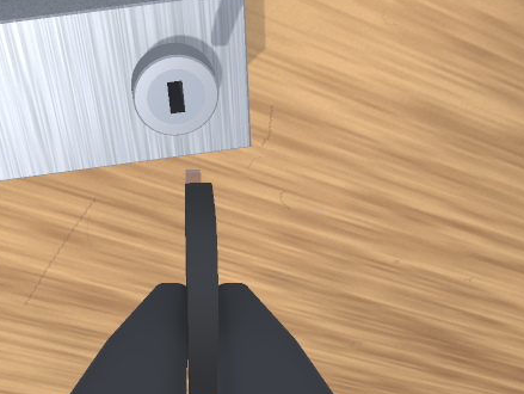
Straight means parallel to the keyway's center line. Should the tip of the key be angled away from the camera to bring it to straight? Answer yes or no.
no
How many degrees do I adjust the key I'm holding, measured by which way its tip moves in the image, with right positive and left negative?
-3°
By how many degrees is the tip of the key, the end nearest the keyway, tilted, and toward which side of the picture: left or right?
3° to the right
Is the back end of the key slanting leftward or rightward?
It slants leftward.
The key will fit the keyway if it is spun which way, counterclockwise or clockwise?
counterclockwise
